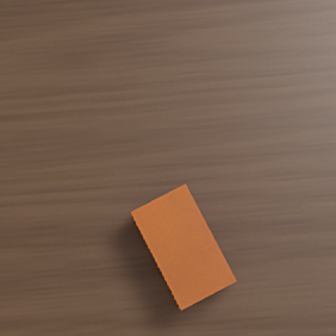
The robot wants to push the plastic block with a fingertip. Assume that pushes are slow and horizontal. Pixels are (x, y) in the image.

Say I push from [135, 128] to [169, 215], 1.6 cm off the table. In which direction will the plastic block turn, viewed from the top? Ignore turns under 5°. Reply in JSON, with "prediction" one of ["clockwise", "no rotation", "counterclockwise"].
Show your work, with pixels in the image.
In the image, it goes mostly down.
The center of mass is at [182, 247].
The push's line passes through the center of mass.
Pushing down, through the center of mass, slides it with almost no turn.
Answer: {"prediction": "no rotation"}
